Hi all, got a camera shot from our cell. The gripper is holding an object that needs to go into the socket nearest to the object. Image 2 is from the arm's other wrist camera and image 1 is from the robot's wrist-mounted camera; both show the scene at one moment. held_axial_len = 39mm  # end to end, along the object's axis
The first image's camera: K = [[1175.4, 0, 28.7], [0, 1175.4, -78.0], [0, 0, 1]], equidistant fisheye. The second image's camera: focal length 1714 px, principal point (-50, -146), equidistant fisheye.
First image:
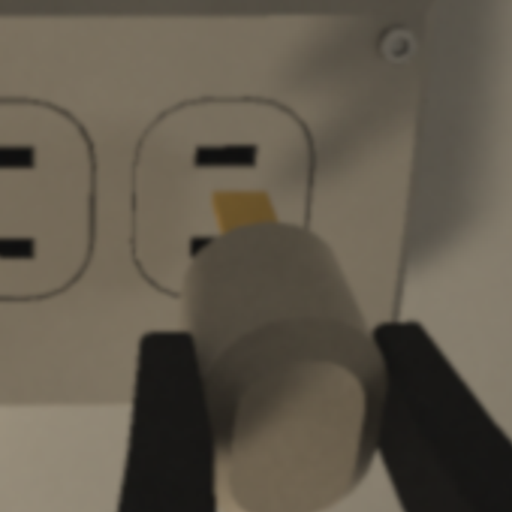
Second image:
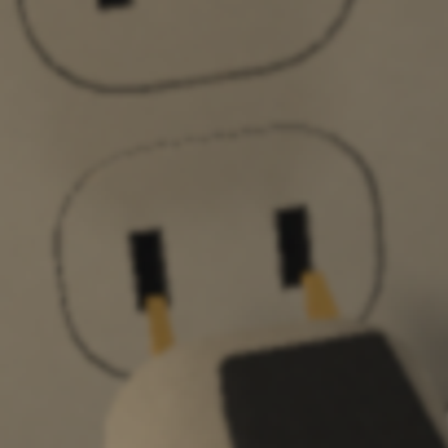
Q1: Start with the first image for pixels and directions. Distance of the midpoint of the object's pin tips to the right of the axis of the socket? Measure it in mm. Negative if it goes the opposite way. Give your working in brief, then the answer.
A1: Leading end at (235, 244), socket at (223, 202)
Gap along the axis ≈ 11.1 mm
Pushed straight in, it lands at (222, 204)
Its miss has a component of 1.1 px to the left
Scale that way ≈ 7.93 px/mm
Offset = 1.1 / 7.93 = 0.1 mm
Final answer: -0.1
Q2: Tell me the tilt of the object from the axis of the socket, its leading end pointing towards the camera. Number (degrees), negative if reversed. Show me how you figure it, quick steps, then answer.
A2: If it were straight, the object would be seen about 29° from end-on
It's seen about 29° from end-on
Its rear end leans 29 - 29 = 0°
Final answer: 0
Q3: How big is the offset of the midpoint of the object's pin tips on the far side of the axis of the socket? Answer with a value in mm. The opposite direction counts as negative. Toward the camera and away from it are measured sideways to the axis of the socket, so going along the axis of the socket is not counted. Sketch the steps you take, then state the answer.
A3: The first image: leading end at (235, 244), socket at (223, 202)
The second image: leading end at (237, 317), socket at (222, 259)
Let g be the gap along the axis, d the offset away from the first image's camera, and s the offset to the right in the first image
s ≈ -0.1 mm
In the first image it looks 5.2 mm out along the axis: 0.45 g + 0.89 d = 5.2
In the second image it looks -0.3 mm across the axis (right is positive): -0.99 d + 0.16 s = -0.3
Solving: g = 11.0 mm, d = 0.3 mm
Final answer: 0.3
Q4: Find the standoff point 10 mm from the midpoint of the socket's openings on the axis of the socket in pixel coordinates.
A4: (234, 238)
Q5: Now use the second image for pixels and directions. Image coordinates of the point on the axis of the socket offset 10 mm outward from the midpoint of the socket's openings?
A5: (238, 311)
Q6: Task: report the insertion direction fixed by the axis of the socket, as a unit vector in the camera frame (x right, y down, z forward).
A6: [0.02, -0.20, 0.98]
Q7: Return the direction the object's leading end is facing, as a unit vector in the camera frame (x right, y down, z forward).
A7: [0.02, -0.21, 0.98]
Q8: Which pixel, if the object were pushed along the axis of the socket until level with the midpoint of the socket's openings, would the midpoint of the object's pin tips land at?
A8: (219, 259)
